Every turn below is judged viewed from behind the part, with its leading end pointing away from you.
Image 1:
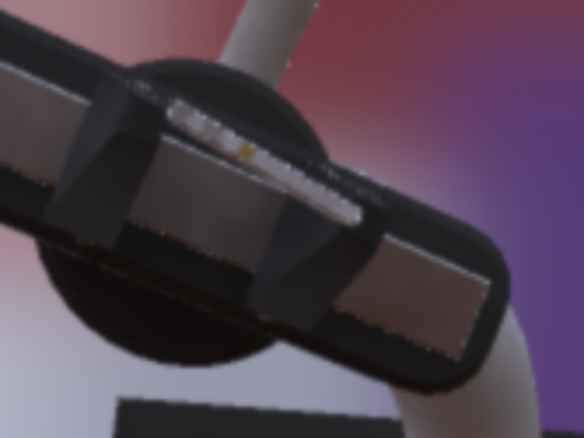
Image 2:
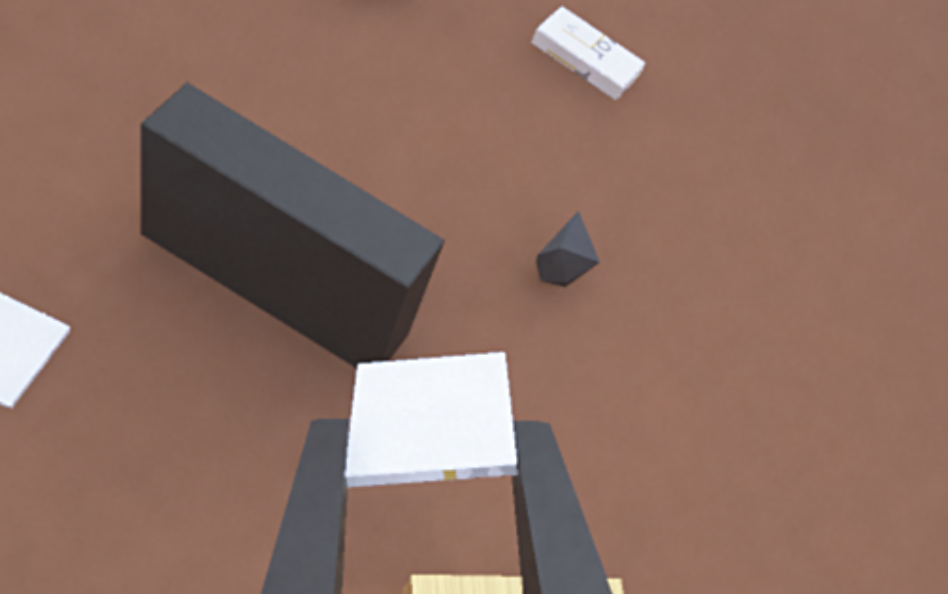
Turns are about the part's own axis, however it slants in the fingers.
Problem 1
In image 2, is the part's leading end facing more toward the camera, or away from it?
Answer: Away
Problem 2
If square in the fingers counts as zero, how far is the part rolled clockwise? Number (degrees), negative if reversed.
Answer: -7
